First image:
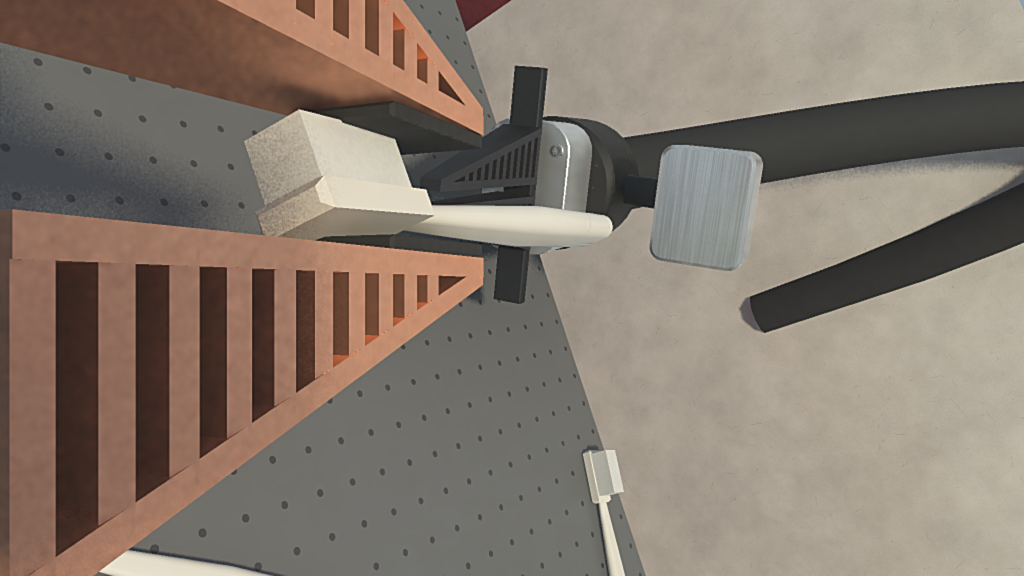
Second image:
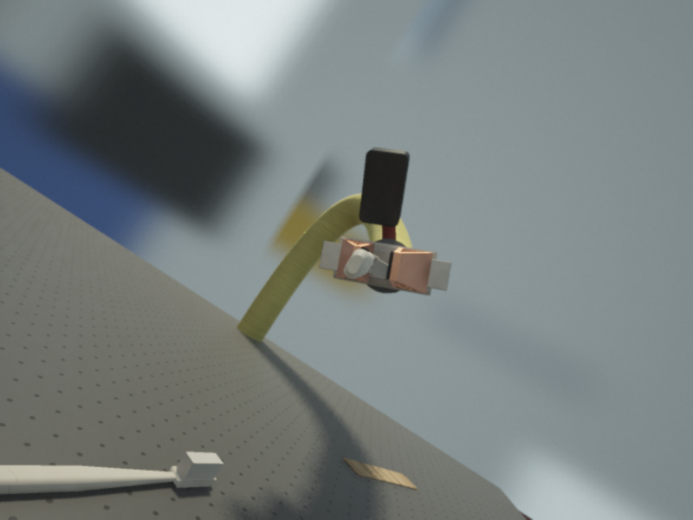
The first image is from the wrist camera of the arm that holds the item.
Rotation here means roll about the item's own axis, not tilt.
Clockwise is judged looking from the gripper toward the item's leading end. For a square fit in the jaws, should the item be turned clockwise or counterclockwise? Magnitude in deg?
clockwise, 21°
